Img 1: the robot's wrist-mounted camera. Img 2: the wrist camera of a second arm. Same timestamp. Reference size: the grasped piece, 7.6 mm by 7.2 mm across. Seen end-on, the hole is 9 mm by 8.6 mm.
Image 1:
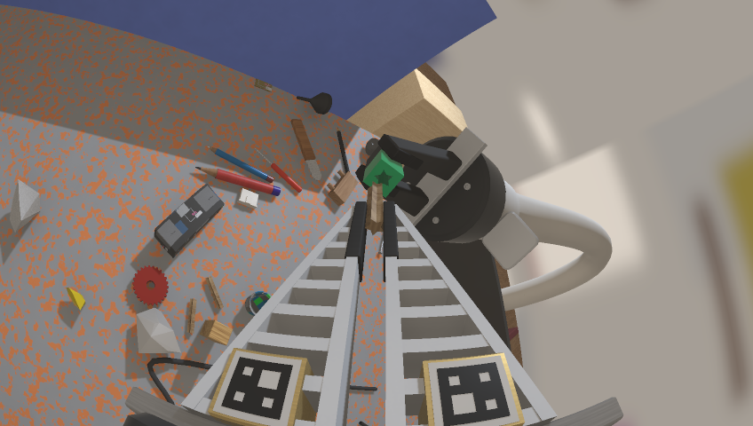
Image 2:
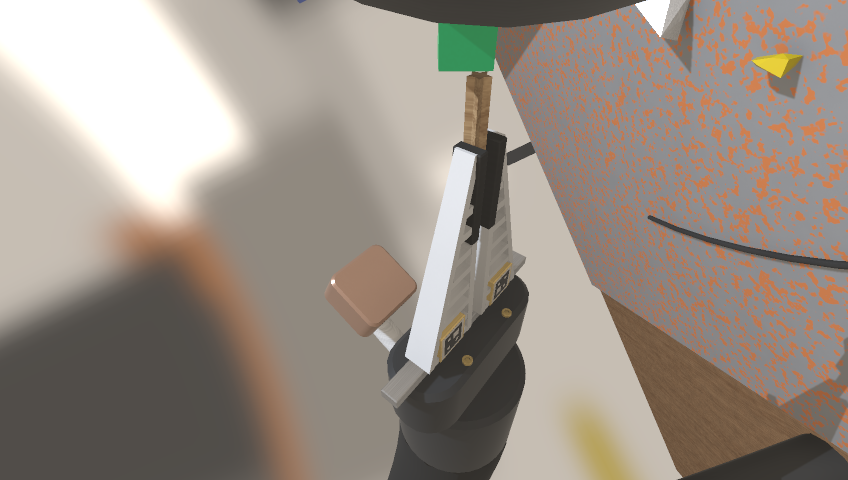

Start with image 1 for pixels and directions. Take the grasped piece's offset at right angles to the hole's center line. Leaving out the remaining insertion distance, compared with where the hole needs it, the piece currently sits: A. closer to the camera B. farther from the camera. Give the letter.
B
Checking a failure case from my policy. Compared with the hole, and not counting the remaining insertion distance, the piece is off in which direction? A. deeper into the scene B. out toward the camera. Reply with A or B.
A
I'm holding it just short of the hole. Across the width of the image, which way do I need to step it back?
To the right.
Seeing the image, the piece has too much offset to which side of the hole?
The left
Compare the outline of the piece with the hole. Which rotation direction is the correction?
Clockwise
